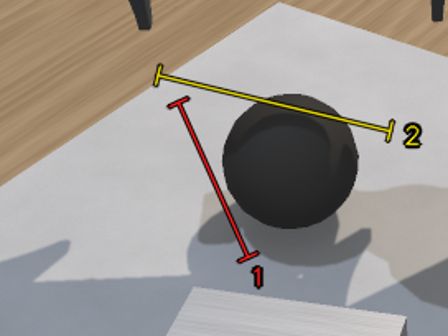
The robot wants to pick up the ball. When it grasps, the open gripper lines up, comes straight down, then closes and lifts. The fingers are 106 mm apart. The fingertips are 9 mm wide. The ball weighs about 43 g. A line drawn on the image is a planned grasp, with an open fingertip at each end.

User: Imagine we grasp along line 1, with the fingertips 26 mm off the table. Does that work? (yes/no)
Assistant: no
